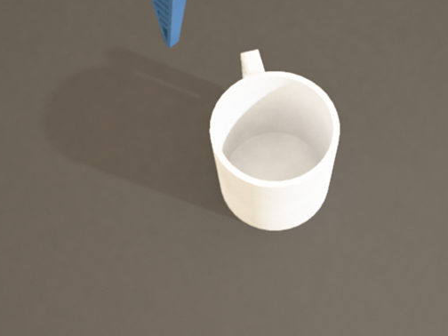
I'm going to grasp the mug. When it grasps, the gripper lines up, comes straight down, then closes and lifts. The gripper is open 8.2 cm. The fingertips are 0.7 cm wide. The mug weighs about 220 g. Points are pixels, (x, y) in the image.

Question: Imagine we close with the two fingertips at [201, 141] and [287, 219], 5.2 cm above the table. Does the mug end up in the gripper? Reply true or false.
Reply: false
